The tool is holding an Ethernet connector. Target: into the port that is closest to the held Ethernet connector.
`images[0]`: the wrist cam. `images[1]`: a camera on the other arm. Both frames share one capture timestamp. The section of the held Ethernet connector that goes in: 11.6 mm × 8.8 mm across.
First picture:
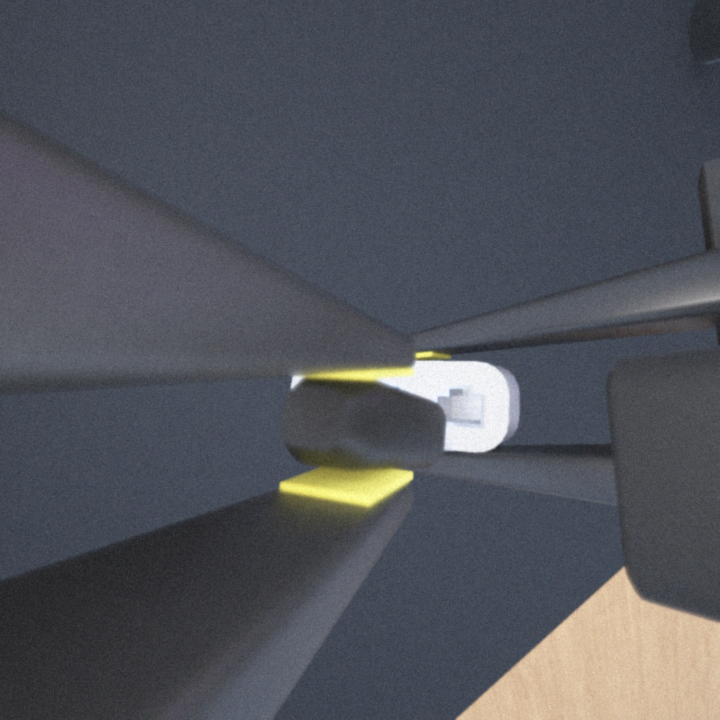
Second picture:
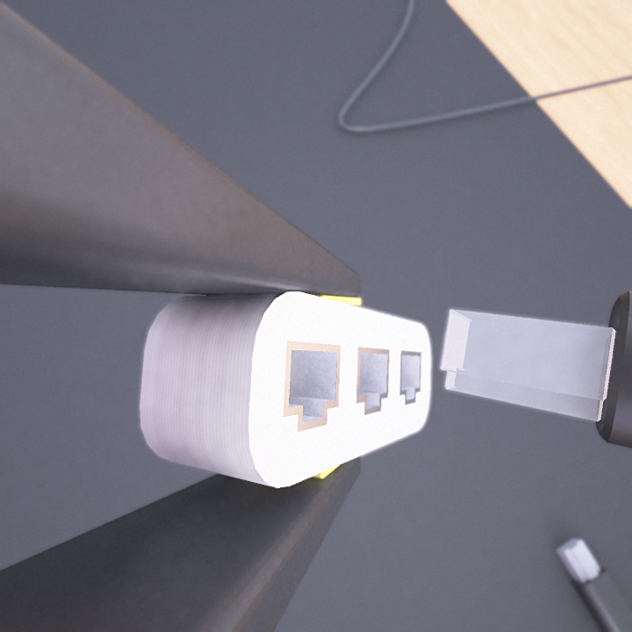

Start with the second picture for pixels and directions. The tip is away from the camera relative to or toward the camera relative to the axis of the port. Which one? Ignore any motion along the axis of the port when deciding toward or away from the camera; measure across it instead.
away
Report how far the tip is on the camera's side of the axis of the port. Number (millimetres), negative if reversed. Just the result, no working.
-2
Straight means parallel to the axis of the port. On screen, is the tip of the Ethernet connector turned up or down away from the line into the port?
up
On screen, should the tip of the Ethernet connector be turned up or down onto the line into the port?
down
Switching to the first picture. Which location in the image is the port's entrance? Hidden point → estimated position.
(458, 409)
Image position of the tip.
(429, 434)
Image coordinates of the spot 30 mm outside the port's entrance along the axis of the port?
(421, 415)
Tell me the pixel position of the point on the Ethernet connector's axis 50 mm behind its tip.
(325, 419)
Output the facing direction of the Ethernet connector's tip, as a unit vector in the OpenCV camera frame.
[0.43, 0.19, 0.89]
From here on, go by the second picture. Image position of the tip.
(456, 342)
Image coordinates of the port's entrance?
(315, 377)
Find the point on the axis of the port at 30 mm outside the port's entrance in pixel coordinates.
(571, 397)
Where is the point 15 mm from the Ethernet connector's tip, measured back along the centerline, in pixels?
(606, 365)
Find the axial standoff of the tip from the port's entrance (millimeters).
18 mm
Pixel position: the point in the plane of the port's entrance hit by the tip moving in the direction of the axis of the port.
(323, 338)
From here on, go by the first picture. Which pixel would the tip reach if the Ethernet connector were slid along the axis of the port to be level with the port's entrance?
(451, 428)
